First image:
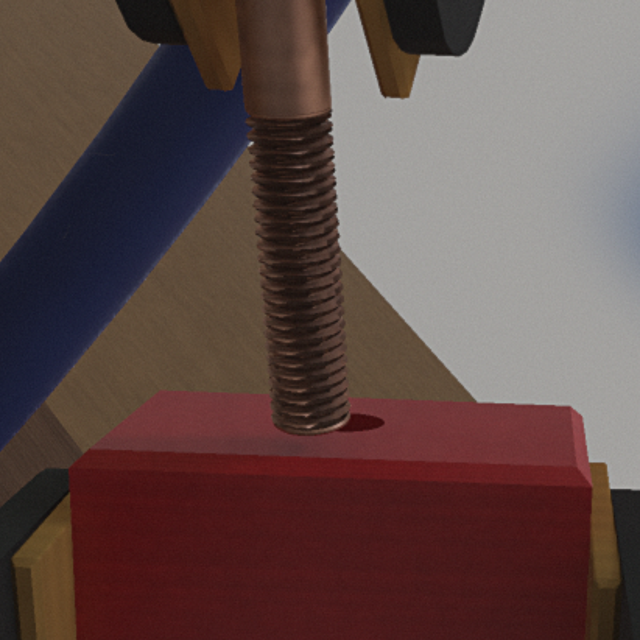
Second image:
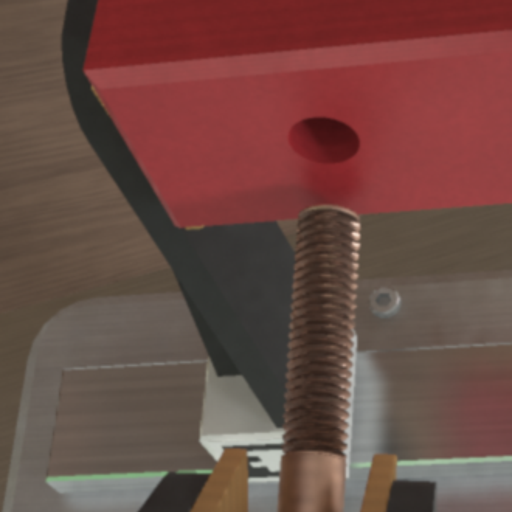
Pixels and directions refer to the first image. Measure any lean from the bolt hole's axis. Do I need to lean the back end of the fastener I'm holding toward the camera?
No.

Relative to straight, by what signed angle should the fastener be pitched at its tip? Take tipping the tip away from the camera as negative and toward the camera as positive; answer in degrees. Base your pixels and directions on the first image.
+12°

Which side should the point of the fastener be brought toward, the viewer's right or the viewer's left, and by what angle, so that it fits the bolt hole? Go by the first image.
The viewer's left, 4°

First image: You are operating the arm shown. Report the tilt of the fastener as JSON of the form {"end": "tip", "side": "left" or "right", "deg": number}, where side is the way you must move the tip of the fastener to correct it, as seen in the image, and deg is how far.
{"end": "tip", "side": "left", "deg": 4}

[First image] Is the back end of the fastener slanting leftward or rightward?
It slants leftward.

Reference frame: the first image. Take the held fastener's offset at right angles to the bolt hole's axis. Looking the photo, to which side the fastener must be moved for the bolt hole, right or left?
Right

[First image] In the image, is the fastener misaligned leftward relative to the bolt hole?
Yes

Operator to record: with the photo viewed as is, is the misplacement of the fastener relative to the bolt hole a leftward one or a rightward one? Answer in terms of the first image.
Leftward

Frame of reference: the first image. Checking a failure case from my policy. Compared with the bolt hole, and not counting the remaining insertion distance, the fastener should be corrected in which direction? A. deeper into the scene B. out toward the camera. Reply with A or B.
A

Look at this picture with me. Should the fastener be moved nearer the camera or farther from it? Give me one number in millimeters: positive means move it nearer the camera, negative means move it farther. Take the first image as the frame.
-7.9 mm

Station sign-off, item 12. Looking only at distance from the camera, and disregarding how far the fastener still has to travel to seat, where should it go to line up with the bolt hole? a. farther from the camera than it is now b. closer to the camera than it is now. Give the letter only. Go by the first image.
a
